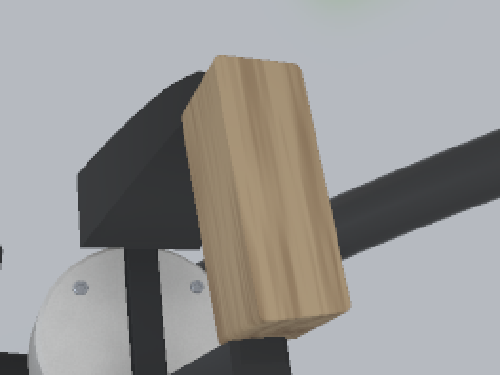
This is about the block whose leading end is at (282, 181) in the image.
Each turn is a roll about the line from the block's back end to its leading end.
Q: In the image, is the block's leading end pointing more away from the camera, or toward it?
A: toward
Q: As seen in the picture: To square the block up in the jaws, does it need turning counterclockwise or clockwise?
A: clockwise
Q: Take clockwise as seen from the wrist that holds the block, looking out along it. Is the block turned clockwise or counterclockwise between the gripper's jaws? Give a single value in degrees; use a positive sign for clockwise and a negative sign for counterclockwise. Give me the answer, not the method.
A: 4
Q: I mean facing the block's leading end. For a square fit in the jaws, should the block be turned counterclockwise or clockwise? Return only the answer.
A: clockwise
